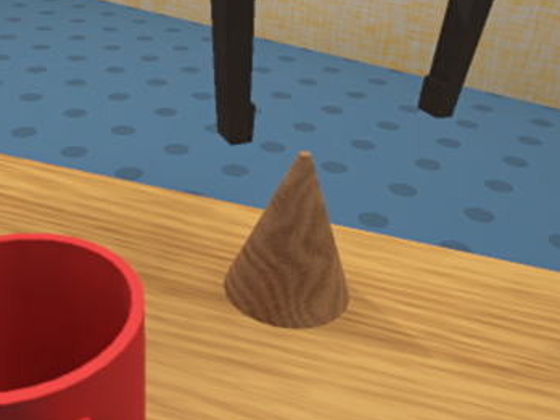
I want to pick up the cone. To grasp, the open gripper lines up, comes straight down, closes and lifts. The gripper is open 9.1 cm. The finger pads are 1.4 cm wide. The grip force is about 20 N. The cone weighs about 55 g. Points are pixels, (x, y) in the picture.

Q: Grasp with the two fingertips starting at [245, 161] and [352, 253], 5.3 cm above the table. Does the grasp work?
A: Yes.
